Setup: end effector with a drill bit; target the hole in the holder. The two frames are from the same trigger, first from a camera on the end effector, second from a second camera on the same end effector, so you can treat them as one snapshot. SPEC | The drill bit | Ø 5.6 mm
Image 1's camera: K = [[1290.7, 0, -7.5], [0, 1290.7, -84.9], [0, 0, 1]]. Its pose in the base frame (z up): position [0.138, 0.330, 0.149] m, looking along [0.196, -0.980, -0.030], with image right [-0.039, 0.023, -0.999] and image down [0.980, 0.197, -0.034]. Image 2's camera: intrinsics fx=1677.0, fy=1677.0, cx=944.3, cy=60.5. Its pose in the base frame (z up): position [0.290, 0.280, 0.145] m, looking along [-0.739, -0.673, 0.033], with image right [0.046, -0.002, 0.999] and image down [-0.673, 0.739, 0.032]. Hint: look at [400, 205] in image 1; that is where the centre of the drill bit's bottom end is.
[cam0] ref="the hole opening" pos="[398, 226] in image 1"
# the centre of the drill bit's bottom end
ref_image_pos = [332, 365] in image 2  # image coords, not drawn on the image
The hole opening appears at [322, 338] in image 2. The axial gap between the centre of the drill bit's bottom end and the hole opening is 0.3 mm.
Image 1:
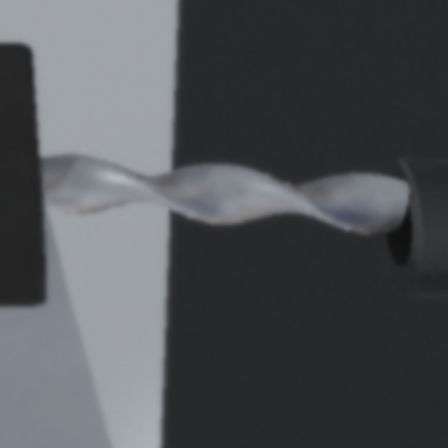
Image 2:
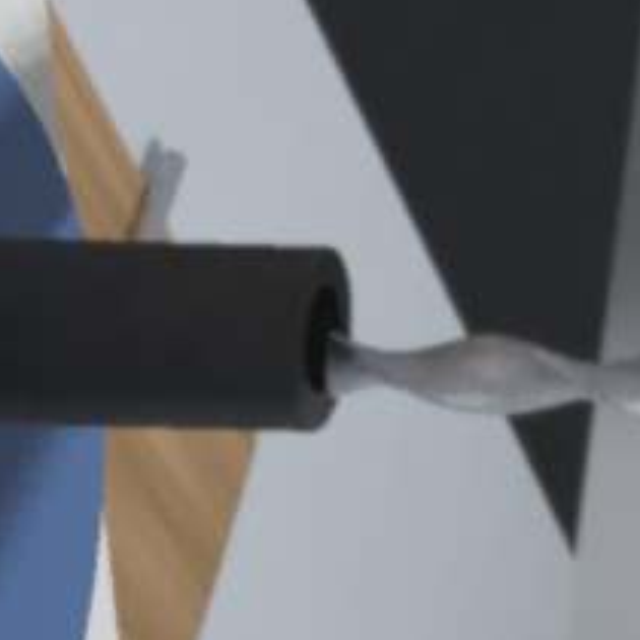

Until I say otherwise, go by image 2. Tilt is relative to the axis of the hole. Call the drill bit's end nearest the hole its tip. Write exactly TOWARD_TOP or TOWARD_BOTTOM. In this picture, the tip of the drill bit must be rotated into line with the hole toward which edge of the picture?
TOWARD_BOTTOM

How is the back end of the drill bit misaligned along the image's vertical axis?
Tilted down

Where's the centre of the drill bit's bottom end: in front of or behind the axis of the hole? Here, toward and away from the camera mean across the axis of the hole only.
Behind

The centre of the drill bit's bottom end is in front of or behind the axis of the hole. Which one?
Behind

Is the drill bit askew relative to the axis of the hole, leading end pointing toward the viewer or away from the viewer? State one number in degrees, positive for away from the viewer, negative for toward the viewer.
-2

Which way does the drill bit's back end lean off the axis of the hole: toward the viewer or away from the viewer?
Away

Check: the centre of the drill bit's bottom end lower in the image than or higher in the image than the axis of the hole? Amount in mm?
Lower, 1.8 mm

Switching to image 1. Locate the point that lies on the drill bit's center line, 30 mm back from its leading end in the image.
[83, 184]

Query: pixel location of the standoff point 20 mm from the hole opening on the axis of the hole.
[188, 220]

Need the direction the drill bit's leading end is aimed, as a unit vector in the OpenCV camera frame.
[1.00, 0.08, 0.05]

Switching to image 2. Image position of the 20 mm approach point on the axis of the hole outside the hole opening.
[615, 346]

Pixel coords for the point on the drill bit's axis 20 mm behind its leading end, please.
[621, 383]

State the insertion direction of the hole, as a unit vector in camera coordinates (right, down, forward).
[-1.00, -0.03, -0.03]

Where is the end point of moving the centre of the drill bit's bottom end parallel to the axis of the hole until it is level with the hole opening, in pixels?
[328, 365]

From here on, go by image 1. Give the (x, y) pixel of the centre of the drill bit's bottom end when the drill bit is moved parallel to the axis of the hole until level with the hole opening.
[403, 206]

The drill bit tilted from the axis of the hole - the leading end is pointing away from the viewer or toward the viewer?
Away

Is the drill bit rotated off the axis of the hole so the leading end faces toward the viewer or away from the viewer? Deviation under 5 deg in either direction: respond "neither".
neither
